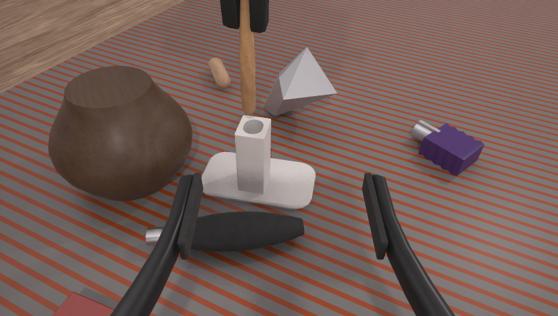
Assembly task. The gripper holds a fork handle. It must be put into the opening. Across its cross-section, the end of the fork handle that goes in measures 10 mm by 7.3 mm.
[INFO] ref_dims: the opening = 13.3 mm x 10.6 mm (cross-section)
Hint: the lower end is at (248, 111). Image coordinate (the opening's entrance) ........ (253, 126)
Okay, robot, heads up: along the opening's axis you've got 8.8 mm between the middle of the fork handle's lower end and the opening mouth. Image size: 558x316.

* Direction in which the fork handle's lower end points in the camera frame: [-0.04, 0.63, 0.78]
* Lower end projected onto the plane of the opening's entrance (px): (249, 124)
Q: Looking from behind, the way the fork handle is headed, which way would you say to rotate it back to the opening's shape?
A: Clockwise.
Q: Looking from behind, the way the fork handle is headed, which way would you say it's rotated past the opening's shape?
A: Counterclockwise.
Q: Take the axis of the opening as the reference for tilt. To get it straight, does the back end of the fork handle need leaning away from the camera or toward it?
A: Away from the camera
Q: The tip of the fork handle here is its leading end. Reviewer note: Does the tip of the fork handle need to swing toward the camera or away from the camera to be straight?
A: The tip needs to swing 10° toward the camera.
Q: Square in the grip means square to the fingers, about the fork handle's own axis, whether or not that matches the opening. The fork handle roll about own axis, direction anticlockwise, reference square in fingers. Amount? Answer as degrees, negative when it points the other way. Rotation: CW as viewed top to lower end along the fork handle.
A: +14
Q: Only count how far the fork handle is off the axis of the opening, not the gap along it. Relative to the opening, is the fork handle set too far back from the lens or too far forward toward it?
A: Too far back from the lens, 1.8 mm.
